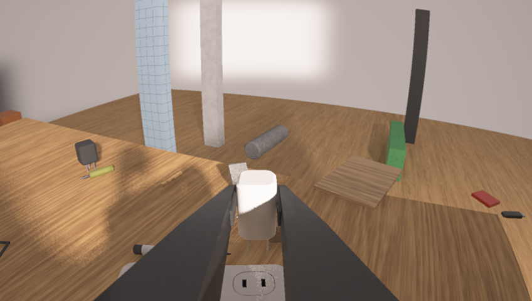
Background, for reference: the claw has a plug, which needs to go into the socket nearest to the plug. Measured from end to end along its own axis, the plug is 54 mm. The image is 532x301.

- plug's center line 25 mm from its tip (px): (257, 221)
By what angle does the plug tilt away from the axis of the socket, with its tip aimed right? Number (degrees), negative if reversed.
0.6
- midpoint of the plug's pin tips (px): (257, 253)
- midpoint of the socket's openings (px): (253, 283)
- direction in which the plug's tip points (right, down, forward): [0.00, 0.96, 0.29]
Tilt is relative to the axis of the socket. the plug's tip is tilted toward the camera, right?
yes
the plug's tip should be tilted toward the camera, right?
no
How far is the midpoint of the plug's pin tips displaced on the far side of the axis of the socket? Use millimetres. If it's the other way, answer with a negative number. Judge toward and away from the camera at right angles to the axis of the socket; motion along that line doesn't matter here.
7.5
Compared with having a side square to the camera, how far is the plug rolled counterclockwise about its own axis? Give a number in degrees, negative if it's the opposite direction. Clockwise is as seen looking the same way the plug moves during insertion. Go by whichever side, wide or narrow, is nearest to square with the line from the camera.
-1.9
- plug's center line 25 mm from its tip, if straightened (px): (257, 223)
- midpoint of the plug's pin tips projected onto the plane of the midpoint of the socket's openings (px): (257, 275)
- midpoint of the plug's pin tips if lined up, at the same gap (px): (253, 261)
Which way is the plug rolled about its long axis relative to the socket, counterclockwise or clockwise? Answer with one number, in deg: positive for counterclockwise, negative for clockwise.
-3.9
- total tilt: 5.1 deg
